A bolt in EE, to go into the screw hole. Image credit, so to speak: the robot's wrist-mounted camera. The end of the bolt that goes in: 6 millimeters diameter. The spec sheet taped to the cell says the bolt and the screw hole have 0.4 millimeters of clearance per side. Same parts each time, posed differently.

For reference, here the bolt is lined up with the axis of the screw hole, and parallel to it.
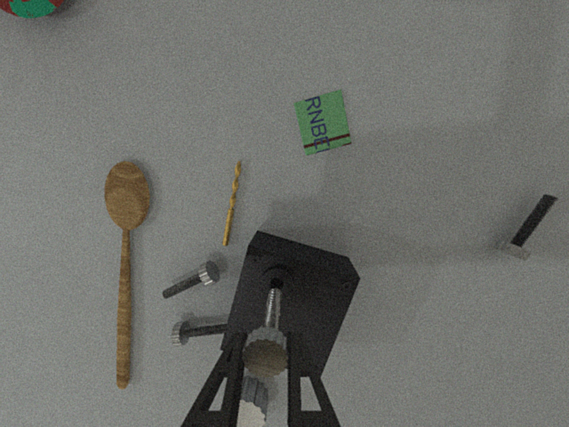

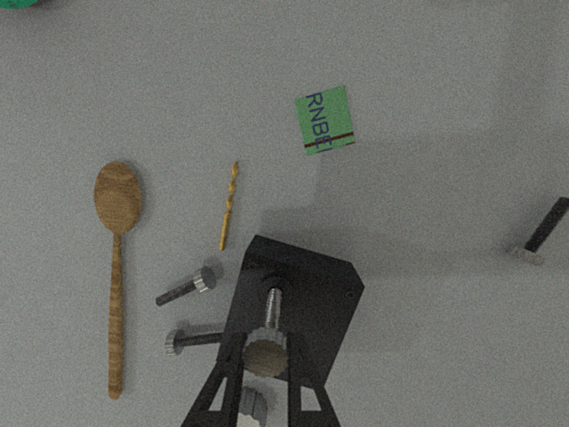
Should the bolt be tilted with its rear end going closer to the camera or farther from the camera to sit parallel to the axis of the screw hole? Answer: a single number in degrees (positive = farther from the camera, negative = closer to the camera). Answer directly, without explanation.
-0.1

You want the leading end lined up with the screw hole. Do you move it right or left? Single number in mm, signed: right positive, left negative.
0.1
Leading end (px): (275, 293)

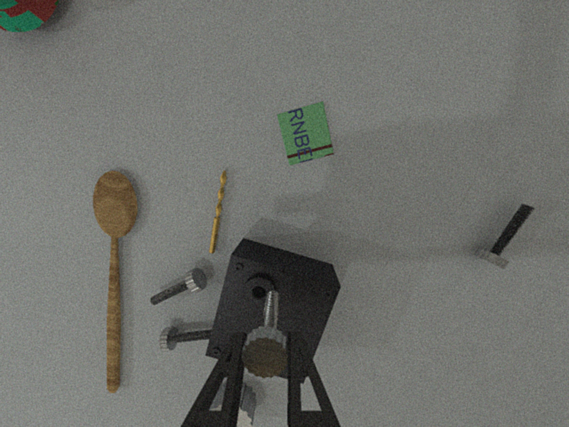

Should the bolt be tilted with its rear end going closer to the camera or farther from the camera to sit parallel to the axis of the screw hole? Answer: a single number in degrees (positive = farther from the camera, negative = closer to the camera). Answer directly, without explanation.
2.8

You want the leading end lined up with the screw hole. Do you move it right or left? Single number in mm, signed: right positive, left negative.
-7.1
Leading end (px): (273, 296)
